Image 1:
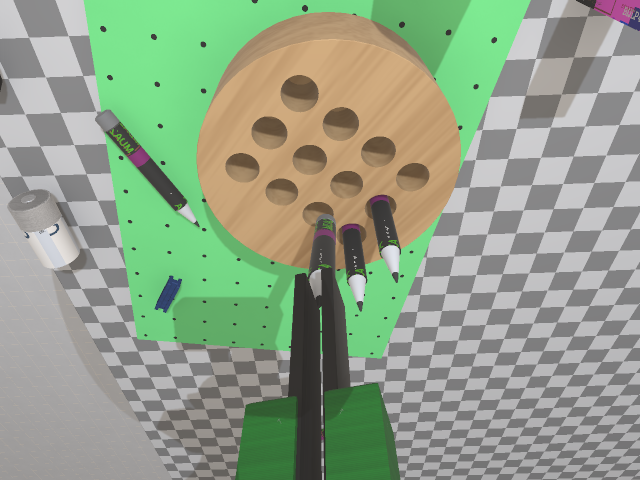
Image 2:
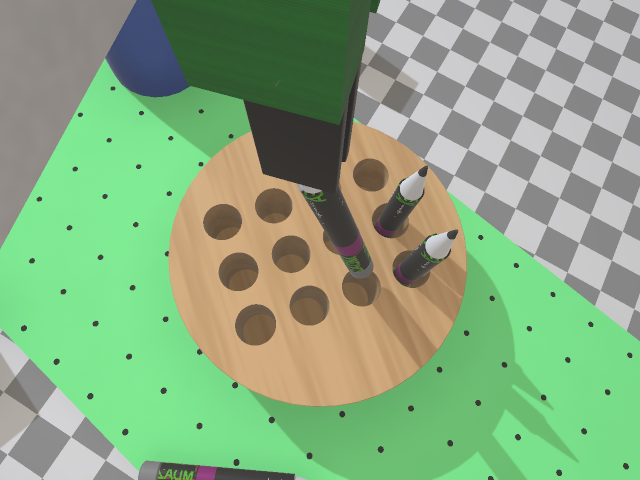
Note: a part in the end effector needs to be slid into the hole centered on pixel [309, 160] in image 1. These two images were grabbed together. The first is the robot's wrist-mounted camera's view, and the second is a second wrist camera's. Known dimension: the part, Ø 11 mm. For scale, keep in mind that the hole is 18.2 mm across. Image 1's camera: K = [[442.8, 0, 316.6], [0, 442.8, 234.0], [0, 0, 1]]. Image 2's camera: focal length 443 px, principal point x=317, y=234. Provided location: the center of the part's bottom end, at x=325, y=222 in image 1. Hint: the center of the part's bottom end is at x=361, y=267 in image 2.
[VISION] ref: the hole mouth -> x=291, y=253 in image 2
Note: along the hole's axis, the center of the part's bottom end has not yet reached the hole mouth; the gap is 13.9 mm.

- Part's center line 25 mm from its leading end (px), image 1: x=324, y=238
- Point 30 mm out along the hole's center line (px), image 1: x=310, y=192
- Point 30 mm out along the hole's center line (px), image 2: x=291, y=235
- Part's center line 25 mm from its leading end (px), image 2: x=349, y=245
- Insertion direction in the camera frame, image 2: [-0.06, 0.29, 0.95]
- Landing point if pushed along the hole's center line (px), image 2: x=357, y=274
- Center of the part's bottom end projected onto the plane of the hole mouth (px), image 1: x=325, y=207

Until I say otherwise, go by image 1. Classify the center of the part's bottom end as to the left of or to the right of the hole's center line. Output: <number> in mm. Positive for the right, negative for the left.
7.5

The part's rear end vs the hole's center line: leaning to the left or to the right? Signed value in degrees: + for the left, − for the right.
3

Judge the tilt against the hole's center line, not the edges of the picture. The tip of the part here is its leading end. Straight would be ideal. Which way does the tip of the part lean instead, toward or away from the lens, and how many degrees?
Away from the lens, 20°

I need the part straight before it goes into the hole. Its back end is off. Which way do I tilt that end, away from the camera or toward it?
Away from the camera.

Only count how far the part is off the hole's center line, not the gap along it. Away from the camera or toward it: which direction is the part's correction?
Toward the camera.

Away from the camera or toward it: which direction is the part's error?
Away from the camera.
